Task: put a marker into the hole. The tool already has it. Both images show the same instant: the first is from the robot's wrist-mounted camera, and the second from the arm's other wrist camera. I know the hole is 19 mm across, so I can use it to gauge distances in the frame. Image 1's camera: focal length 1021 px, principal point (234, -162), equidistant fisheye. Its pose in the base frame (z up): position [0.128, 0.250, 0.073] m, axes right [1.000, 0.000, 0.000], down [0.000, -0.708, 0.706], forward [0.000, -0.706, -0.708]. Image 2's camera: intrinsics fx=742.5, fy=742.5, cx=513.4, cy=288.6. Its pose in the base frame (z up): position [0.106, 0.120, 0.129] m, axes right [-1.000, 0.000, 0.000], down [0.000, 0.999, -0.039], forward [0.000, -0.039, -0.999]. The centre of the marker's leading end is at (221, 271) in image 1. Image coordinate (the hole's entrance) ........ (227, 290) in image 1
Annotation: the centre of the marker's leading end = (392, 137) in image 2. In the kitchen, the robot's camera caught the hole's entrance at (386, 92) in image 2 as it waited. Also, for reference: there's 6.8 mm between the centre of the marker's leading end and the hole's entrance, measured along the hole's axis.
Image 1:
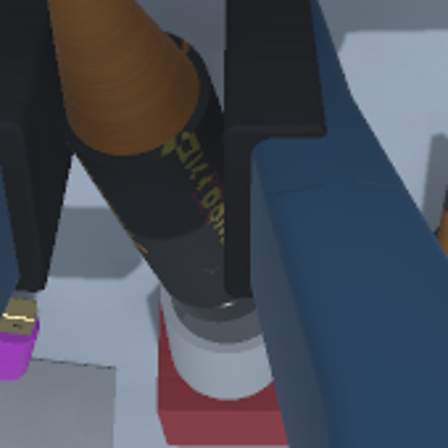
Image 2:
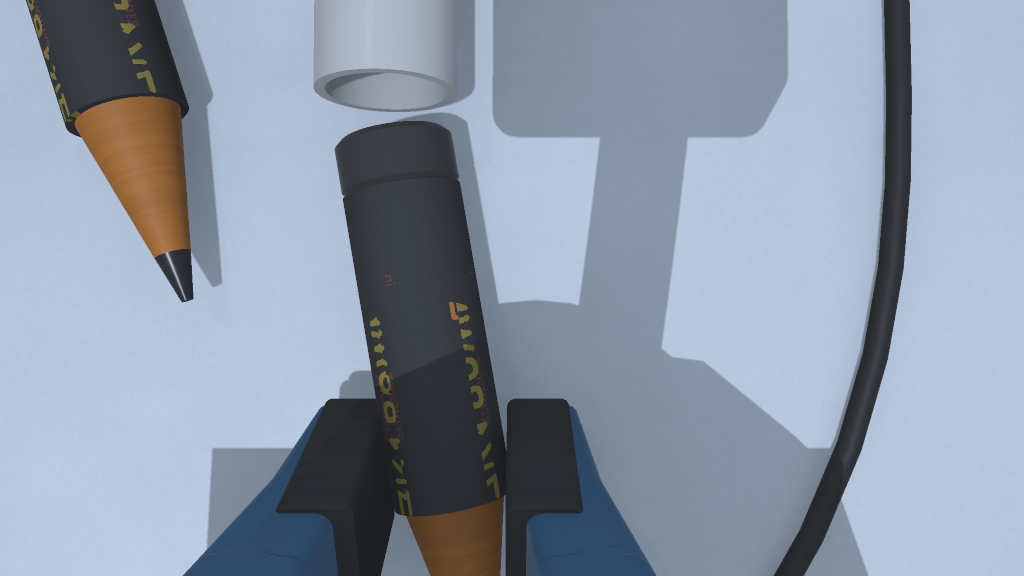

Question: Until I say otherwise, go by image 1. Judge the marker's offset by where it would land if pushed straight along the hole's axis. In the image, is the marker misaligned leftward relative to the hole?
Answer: Yes
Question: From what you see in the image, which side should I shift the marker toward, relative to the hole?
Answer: The right
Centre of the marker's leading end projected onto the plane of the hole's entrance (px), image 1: (222, 285)
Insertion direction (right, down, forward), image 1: [0.00, 0.71, 0.71]
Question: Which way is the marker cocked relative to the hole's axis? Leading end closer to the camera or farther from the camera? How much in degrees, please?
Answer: 0 deg
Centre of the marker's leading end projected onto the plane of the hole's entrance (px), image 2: (393, 94)
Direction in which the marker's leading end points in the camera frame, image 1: [0.17, 0.70, 0.69]
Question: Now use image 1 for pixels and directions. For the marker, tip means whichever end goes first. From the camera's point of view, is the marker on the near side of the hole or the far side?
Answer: The far side.
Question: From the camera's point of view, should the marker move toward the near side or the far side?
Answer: Toward the near side.
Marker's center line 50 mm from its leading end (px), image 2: (445, 450)
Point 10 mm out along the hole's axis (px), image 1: (227, 270)
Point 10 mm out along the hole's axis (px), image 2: (386, 155)
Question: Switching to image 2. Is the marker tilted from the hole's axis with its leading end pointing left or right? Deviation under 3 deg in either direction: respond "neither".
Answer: Left
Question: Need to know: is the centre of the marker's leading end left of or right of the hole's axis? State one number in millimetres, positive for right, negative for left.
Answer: 1.0
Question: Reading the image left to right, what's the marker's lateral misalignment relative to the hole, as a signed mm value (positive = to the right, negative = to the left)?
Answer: +1.0 mm
